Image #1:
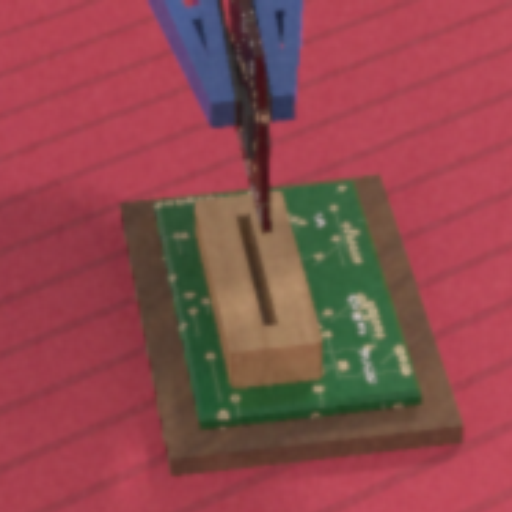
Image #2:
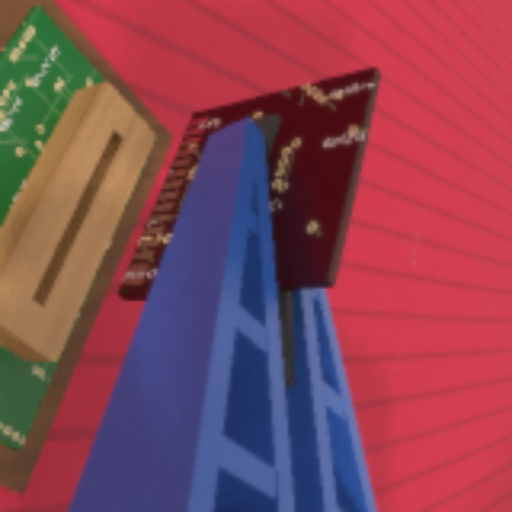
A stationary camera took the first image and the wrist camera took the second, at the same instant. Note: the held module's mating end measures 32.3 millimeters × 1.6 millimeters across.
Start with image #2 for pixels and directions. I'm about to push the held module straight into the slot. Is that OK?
Yes. It's lined up and straight, so push it straight in.

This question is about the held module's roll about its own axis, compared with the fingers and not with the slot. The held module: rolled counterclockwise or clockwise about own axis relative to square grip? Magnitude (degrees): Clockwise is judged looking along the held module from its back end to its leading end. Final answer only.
0.0°
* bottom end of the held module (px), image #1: [252, 179]
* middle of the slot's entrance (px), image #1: [256, 268]
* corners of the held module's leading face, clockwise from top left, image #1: [234, 128], [243, 127], [272, 233], [262, 234]
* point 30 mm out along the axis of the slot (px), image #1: [249, 108]
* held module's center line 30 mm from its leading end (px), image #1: [245, 11]
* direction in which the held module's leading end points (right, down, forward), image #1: [0.05, 0.75, 0.66]
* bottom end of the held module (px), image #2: [160, 200]
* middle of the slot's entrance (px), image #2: [80, 213]
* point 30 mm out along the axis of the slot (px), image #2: [233, 187]
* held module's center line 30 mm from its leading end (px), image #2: [348, 166]
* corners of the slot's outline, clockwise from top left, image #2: [114, 129], [123, 139], [43, 307], [32, 298]
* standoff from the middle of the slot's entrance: 17.0 mm
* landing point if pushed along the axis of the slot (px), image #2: [80, 213]
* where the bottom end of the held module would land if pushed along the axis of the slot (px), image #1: [256, 268]
